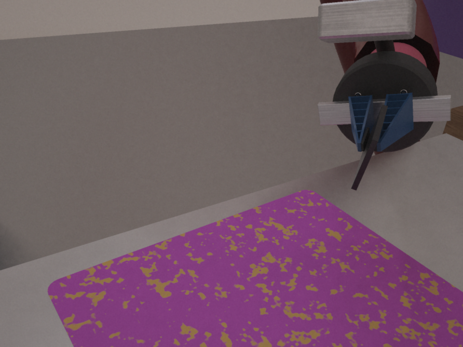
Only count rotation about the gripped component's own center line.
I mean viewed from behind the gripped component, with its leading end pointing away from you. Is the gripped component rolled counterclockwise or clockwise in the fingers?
counterclockwise
